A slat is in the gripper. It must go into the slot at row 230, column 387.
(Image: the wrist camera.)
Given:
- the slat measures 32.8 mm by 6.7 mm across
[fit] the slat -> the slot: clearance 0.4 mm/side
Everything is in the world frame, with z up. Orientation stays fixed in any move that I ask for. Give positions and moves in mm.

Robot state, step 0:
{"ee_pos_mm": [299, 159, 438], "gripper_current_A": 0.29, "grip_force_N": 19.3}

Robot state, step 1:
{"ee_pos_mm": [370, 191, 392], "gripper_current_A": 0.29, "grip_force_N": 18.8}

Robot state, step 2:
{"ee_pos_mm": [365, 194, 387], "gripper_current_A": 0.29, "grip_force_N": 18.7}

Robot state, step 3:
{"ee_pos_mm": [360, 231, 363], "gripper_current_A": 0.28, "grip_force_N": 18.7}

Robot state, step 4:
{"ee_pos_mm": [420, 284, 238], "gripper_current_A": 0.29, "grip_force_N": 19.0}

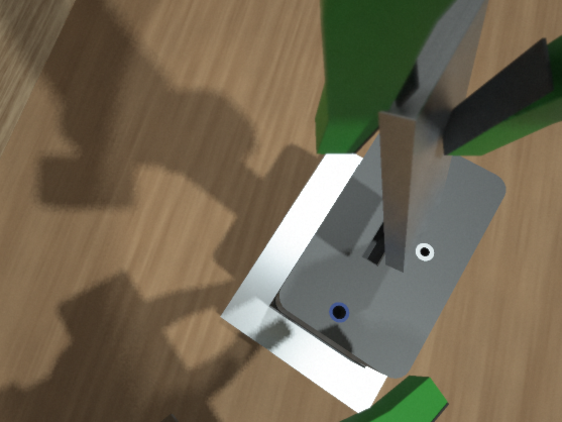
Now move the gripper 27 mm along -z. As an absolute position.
[420, 284, 211]

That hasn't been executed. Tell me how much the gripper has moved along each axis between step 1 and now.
[50, 93, -154]
